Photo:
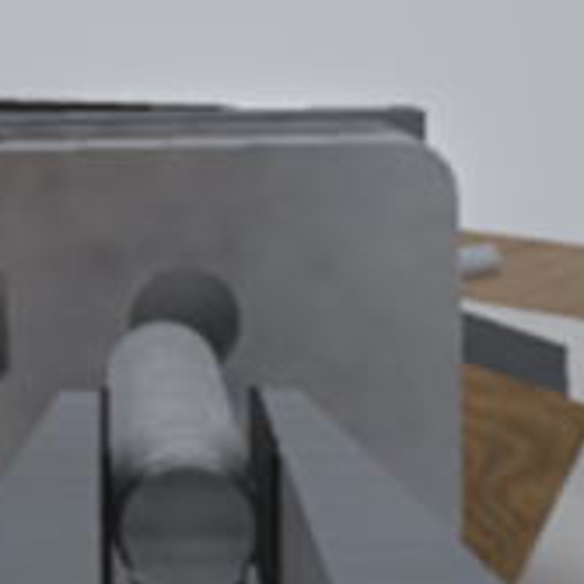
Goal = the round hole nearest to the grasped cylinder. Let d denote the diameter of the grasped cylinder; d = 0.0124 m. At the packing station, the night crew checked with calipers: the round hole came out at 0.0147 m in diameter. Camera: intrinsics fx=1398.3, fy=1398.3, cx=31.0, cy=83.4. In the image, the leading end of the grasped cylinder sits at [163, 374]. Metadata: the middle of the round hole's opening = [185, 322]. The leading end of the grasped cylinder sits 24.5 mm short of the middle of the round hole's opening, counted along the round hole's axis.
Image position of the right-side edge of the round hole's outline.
[241, 323]
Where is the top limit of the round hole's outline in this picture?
[185, 267]
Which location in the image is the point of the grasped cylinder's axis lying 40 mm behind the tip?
[184, 508]
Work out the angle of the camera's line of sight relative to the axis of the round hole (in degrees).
14°
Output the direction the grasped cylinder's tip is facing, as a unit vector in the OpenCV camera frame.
[0.05, -0.08, 1.00]
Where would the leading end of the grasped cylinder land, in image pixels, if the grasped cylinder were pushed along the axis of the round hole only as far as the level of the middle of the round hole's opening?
[154, 321]
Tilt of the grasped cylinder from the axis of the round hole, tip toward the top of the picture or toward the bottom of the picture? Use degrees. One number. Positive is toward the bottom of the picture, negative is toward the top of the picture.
0
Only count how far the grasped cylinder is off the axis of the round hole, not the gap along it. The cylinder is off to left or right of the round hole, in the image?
Left
